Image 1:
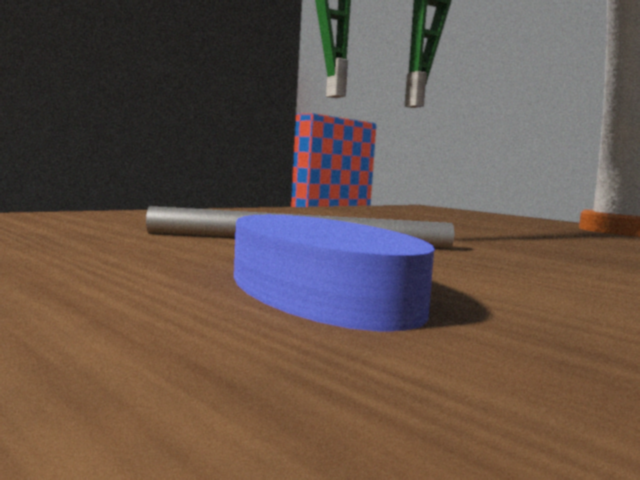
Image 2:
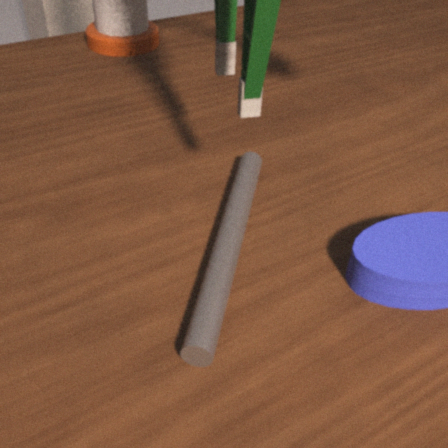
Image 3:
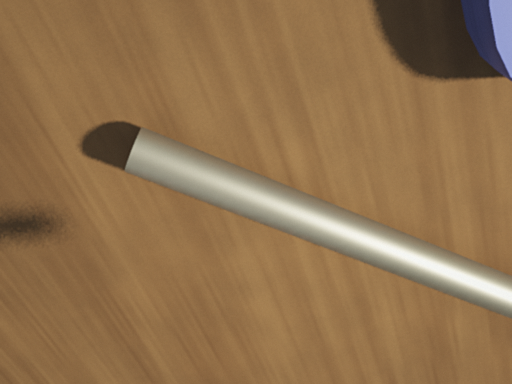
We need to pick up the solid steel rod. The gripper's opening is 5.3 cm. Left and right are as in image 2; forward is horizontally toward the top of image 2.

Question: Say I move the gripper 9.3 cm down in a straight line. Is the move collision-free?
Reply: No.
